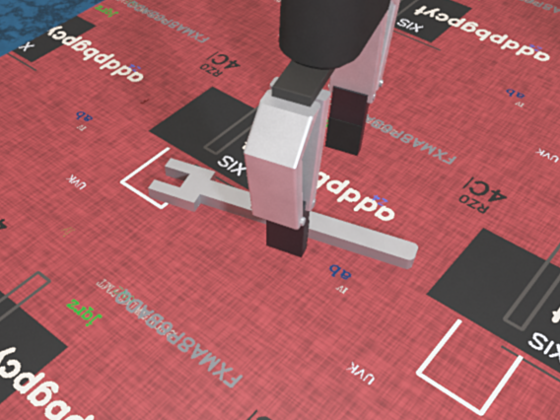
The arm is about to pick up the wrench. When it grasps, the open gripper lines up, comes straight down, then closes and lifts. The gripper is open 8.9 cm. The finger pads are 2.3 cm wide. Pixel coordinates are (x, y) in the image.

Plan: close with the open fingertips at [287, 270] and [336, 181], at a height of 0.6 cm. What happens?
It's held firmly, and lifts cleanly.
